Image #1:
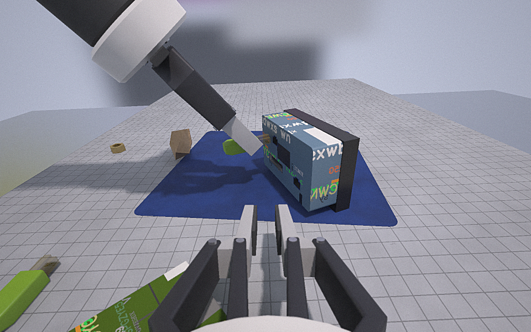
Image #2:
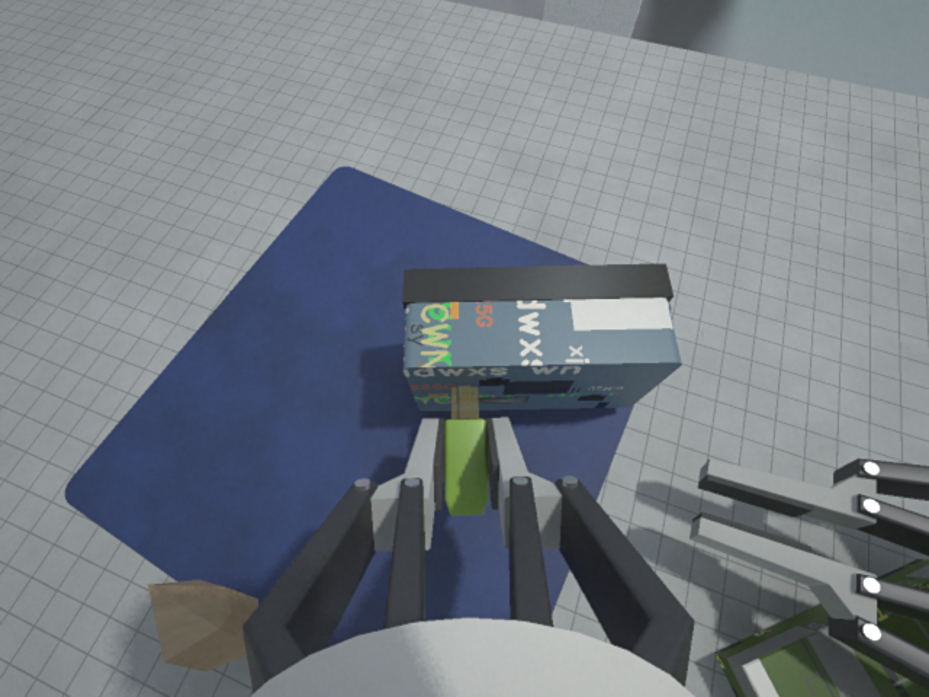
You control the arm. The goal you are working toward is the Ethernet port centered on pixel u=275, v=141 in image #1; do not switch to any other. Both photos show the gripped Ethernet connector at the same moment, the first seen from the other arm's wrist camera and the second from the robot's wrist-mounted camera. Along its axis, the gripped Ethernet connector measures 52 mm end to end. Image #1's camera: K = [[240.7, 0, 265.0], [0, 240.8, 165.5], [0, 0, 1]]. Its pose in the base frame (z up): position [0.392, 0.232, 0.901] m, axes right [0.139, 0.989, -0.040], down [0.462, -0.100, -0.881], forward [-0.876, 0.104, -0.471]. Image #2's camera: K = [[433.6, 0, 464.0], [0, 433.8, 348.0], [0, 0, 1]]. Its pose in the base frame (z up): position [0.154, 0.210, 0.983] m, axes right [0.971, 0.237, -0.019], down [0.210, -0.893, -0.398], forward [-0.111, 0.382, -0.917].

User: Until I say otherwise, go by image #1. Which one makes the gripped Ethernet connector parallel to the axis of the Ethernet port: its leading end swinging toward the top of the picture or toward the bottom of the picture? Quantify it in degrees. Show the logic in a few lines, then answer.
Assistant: Leading end at (268, 138)
50 mm back along its center line: (226, 148)
If it were straight, that would be at (226, 146)
The difference has a component of 1.3 px toward the bottom of the picture
At about 0.93 px/mm, that's 1.3 / 0.93 = 1.4 mm
Its tail end leans asin(1.4 / 50) = 2° that way, so its leading end points toward the top of the picture
=> 2 degrees down
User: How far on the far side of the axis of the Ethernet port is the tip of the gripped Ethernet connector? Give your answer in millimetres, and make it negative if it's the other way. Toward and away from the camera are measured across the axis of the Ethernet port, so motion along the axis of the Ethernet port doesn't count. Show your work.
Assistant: Image #1: leading end at (268, 138), Ethernet port at (275, 141)
Image #2: leading end at (464, 389), Ethernet port at (494, 382)
Let g be the gap along the axis, d the offset away from image #1's camera, and s the offset downward in image #1
s ≈ -4.1 mm
In image #1 it looks 6.8 mm out along the axis: 0.93 g + 0.38 d = 6.8
In image #2 it looks -13.1 mm across the axis (right is positive): -0.94 d + 0.35 s = -13.1
Solving: g = 2.2 mm, d = 12.4 mm
=> 12.4
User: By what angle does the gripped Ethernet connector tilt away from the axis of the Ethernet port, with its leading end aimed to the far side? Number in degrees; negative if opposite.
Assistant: 0
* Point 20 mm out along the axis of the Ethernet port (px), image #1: (258, 144)
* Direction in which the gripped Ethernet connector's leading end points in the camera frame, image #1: [0.92, -0.24, 0.31]
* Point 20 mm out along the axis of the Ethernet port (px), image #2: (496, 427)
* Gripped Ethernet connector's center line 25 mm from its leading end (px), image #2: (465, 446)
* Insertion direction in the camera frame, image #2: [-0.01, -0.92, 0.40]
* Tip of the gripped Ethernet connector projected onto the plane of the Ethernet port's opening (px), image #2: (464, 384)
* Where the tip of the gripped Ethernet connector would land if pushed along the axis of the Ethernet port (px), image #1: (270, 138)
